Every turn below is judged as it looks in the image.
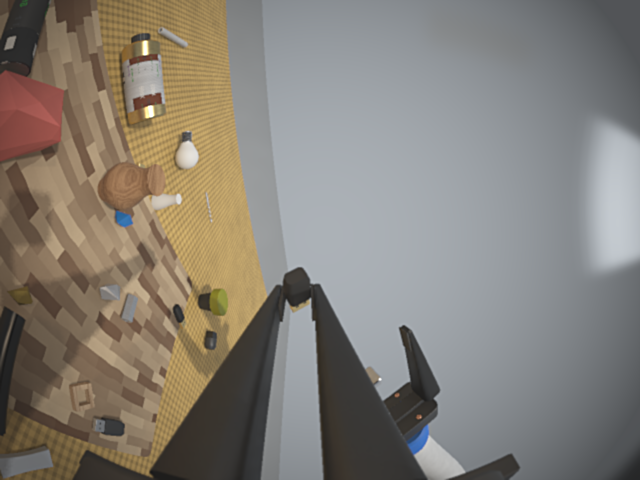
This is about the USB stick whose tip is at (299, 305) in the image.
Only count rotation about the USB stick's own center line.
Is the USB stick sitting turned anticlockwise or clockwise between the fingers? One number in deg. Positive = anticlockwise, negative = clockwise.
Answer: 29
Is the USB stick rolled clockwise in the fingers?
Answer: no
